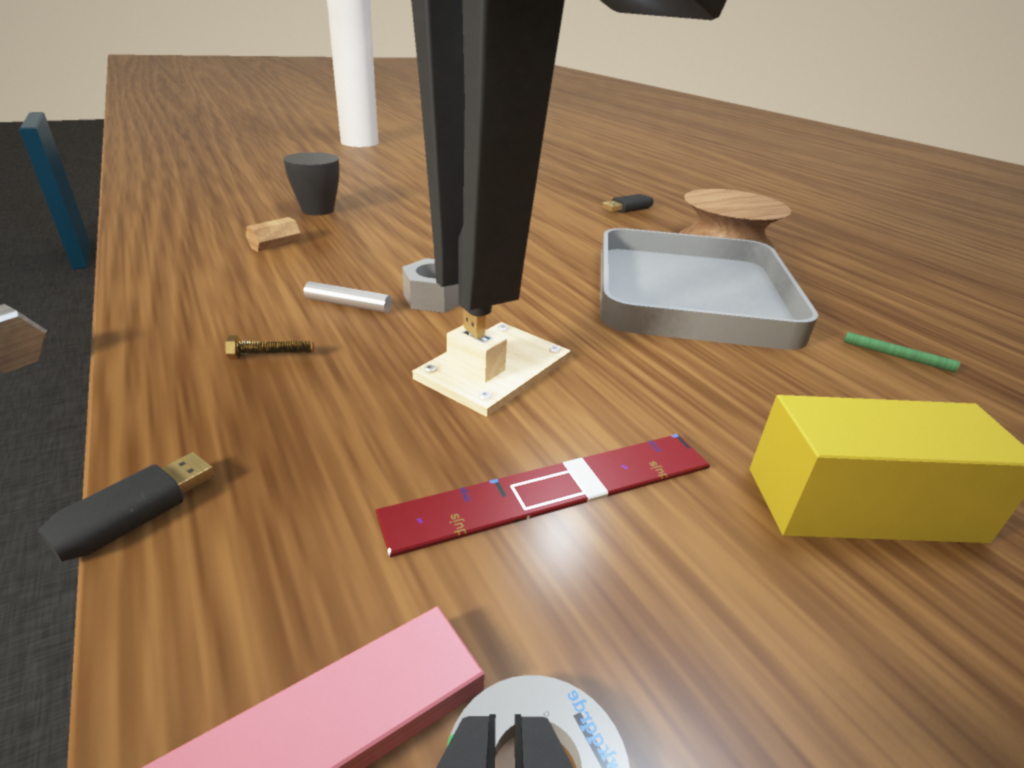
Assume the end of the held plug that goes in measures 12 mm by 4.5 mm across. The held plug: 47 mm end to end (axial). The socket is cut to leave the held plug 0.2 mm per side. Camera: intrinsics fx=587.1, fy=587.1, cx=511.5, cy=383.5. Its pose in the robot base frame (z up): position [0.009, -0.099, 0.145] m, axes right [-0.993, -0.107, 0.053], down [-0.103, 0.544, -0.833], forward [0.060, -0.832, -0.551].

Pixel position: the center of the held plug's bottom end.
(474, 332)
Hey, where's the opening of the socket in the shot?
(476, 335)
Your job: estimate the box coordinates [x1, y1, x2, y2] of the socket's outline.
[462, 328, 491, 342]
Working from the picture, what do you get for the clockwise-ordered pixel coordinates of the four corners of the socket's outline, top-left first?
(462, 332), (469, 328), (491, 338), (484, 342)
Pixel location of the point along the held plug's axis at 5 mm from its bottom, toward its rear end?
(474, 322)
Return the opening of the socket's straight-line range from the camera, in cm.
25.7 cm
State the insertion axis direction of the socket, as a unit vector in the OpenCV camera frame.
[-0.05, 0.83, 0.55]
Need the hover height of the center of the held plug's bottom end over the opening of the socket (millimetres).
0.1 mm
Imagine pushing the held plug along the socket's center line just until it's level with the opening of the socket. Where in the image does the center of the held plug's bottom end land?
(474, 332)
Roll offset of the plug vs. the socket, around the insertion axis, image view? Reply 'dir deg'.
cw 21.0
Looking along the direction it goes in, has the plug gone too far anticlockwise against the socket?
No
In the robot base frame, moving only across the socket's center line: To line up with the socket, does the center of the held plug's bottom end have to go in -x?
Yes
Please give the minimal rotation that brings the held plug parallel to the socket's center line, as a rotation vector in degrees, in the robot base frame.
[0, 0, 0]
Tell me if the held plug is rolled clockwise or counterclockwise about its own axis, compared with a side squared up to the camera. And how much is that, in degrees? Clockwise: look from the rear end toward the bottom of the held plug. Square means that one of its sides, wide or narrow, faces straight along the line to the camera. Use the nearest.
Counterclockwise, 29.1 deg
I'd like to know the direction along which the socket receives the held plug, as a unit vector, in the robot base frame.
[0.00, 0.00, -1.00]
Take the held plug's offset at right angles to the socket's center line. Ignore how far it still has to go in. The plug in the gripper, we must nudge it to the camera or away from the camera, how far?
To the camera, 2.3 mm.
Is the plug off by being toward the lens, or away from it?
Away from the lens, 2.3 mm.
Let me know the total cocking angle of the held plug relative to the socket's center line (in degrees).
0.0 deg
